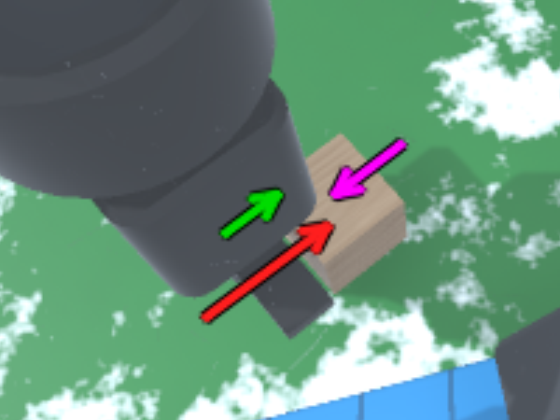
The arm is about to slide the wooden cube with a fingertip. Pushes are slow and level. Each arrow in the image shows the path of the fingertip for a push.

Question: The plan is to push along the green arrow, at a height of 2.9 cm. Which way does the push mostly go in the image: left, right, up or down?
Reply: right

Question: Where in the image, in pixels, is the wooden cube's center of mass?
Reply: (337, 215)

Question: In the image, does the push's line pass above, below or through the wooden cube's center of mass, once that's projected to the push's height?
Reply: Above it

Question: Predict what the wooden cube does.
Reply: It slides, and turns clockwise by about 10° (seen from above).
